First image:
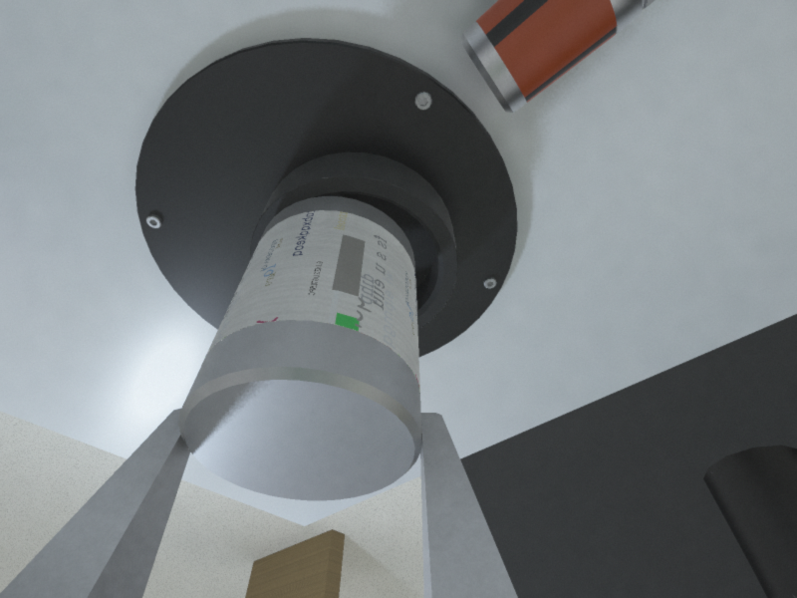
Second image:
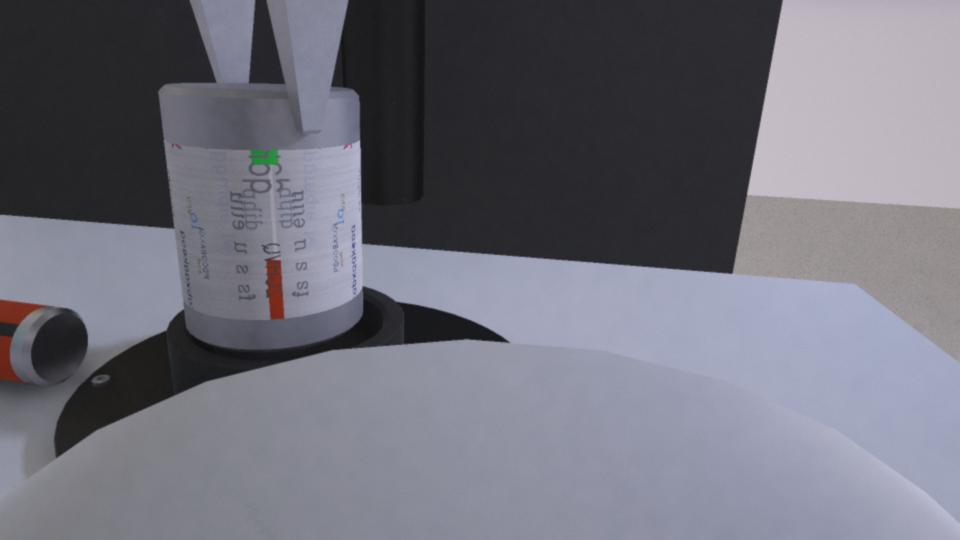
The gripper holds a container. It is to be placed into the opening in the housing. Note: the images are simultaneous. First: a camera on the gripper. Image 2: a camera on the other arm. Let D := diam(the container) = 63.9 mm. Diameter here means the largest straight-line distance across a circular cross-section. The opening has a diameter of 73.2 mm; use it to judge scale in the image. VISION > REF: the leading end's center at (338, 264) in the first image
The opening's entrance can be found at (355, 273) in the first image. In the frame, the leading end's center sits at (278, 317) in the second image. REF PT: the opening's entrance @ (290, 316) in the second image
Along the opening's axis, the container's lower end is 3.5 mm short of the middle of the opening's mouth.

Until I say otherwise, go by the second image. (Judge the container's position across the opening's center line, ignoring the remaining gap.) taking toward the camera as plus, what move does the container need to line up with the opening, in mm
-8 mm
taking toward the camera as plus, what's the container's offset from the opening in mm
+8 mm
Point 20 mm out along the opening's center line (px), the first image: (350, 303)
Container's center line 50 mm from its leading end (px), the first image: (320, 354)
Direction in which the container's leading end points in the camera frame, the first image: [0.01, -0.65, 0.76]
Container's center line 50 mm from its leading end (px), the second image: (269, 187)
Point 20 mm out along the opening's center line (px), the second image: (287, 268)
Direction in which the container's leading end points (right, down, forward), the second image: [-0.04, 0.95, 0.32]
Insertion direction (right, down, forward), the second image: [-0.04, 0.95, 0.32]
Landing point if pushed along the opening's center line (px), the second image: (278, 326)
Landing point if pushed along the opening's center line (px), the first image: (339, 259)
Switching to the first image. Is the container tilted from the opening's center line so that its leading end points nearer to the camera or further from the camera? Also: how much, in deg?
0 degrees
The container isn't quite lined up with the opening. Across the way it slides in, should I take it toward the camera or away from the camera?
away
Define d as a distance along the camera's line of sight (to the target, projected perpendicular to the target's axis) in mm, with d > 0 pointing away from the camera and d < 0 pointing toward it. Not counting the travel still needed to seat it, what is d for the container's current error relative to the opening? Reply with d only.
-6
